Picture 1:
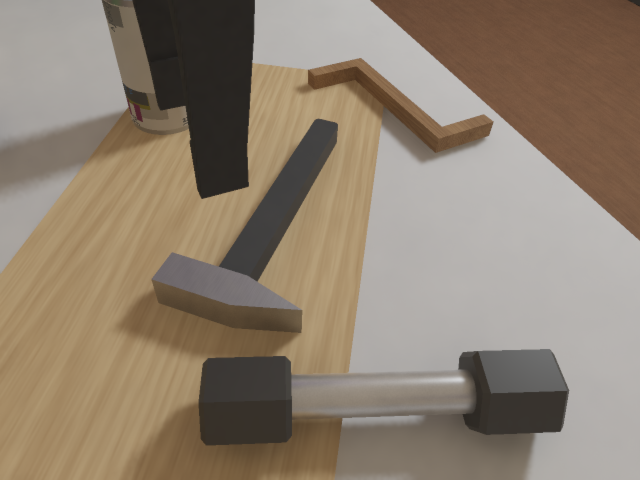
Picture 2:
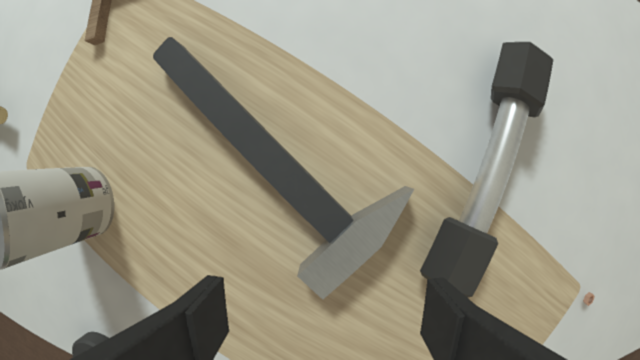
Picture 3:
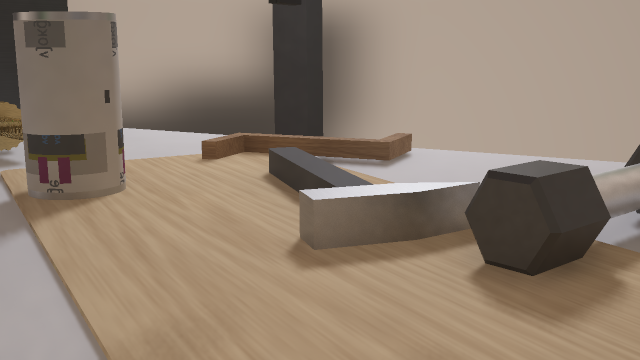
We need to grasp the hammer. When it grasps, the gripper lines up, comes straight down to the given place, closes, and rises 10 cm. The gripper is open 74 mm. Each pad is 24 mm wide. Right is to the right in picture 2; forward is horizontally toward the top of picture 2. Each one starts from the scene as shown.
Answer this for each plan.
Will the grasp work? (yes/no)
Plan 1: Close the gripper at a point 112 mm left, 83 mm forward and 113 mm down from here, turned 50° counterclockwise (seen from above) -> no
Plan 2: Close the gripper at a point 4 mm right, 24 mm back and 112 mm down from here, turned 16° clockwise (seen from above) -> yes
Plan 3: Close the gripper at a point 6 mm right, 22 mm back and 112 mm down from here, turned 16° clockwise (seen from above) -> yes
